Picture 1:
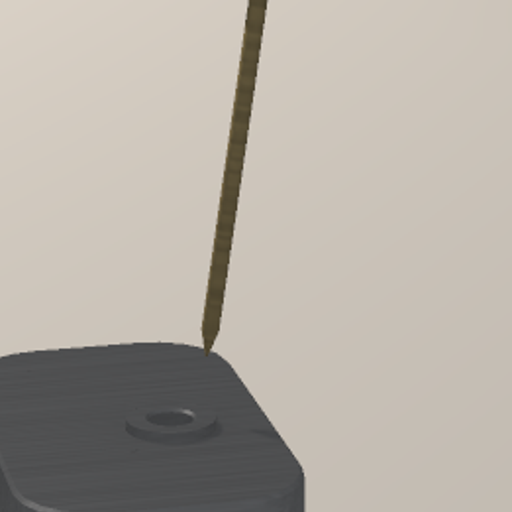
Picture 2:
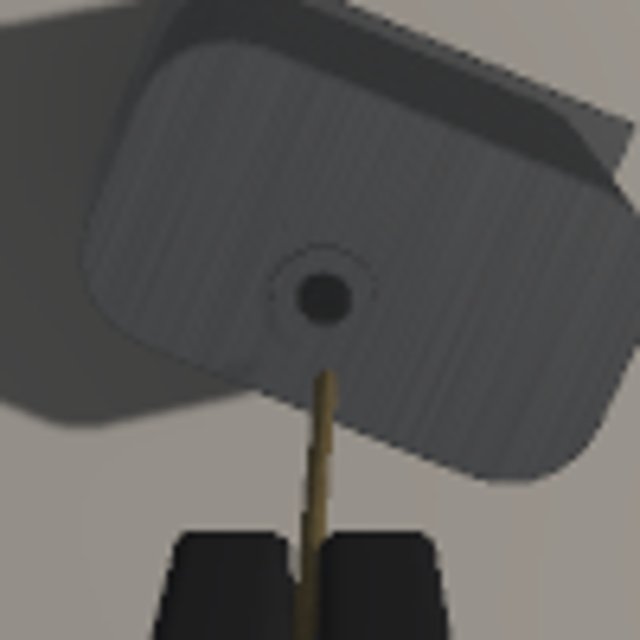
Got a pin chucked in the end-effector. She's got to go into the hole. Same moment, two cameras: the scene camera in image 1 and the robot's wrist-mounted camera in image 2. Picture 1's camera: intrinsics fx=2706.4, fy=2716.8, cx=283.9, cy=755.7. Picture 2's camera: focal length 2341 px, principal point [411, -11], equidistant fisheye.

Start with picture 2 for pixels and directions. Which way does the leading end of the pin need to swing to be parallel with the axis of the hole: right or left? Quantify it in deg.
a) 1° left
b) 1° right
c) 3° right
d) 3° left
d
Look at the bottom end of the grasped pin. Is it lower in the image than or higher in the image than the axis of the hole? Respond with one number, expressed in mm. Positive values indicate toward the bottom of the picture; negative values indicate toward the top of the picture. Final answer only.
5
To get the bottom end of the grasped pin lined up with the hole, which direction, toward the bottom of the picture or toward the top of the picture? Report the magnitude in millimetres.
up, 5 mm
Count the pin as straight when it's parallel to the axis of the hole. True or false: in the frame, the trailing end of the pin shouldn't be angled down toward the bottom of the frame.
True
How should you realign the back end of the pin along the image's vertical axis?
Tilt it up
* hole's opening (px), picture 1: [171, 417]
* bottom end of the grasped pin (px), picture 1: [206, 356]
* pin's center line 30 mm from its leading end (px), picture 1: [249, 59]
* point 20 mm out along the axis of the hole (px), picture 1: [166, 224]
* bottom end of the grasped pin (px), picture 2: [326, 367]
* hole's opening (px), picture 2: [323, 299]
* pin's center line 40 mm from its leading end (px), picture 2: [307, 600]
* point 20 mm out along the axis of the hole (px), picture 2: [327, 359]
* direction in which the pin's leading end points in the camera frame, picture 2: [0.00, -0.26, 0.97]
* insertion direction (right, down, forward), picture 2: [-0.05, -0.10, 0.99]
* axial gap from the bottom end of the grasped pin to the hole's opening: 5 mm
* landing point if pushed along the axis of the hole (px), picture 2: [325, 351]
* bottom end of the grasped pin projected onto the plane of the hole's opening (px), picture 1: [207, 407]
